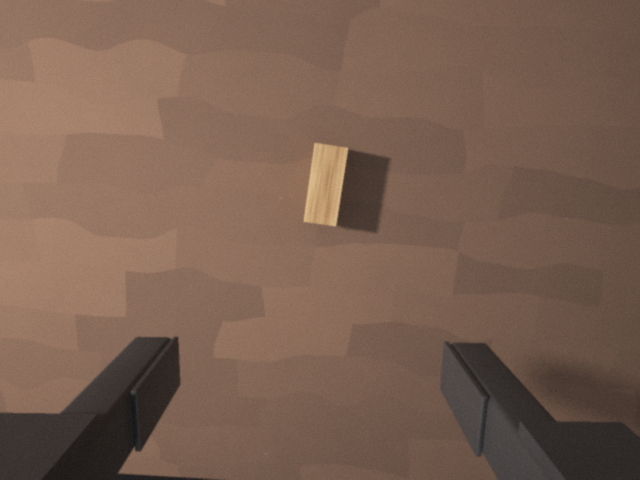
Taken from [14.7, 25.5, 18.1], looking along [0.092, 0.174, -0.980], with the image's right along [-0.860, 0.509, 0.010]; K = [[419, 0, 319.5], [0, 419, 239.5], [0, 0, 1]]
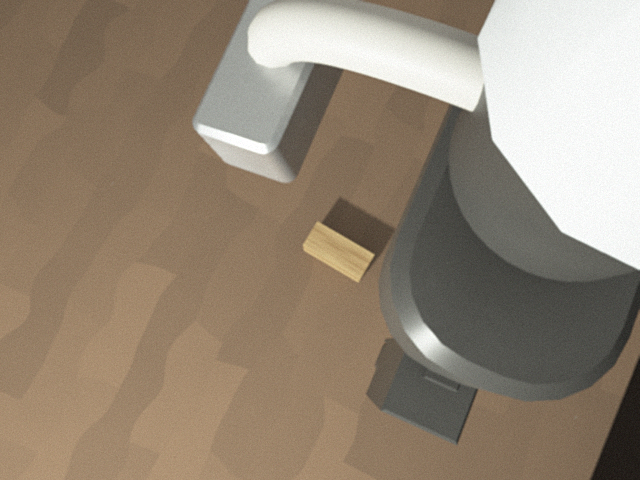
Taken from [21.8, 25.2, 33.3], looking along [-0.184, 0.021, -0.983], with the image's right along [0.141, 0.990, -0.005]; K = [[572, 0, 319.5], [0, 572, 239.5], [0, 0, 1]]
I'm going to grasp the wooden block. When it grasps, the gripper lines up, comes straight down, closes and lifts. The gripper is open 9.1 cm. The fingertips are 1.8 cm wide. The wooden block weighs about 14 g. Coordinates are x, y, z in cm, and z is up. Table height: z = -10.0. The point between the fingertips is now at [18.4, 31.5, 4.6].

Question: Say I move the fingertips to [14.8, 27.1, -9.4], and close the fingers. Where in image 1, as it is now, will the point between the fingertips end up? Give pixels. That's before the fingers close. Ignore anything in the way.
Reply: [326, 178]

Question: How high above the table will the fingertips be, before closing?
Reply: 0.6 cm

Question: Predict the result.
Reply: It's held firmly, and lifts cleanly.
